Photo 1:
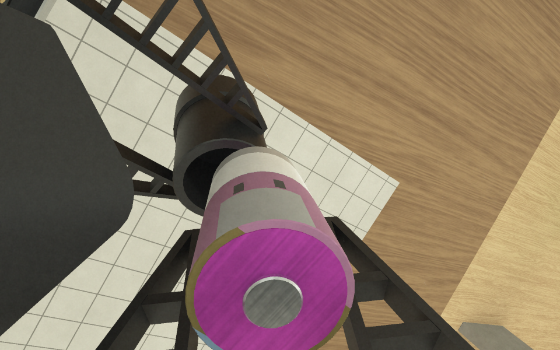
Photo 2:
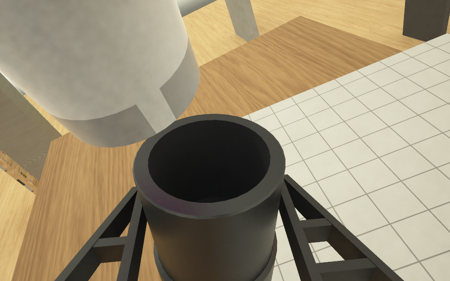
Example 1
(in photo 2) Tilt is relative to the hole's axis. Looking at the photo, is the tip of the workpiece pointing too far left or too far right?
It's pointing too far right.
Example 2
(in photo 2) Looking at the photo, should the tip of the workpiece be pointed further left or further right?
It should be pointed further left.
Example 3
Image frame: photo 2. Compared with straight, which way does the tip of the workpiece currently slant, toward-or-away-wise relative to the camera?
Away from the camera
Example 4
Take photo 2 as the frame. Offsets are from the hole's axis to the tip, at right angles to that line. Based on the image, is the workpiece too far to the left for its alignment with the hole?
Yes
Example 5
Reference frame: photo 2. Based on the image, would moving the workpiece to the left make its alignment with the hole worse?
Yes
